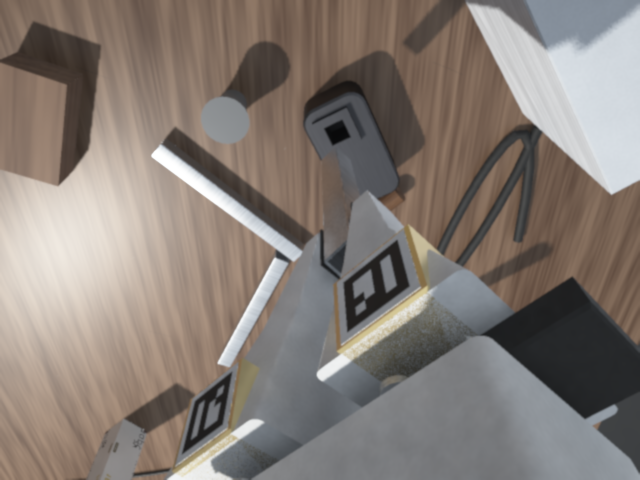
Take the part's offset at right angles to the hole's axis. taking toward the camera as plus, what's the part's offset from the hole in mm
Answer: -1.7 mm

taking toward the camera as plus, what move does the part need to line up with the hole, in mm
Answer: +1.7 mm

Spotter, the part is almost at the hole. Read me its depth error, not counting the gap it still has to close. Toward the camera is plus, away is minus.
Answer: -1.7 mm

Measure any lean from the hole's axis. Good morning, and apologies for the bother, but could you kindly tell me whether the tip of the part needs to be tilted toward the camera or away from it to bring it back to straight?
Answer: Toward

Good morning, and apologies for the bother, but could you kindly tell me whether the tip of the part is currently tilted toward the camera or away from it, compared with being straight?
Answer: Away

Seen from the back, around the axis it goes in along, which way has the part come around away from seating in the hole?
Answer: Counterclockwise

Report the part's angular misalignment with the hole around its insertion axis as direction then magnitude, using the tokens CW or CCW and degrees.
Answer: CCW 19

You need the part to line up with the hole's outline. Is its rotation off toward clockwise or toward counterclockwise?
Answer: It's off toward counterclockwise.

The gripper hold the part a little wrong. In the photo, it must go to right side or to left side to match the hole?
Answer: Right side
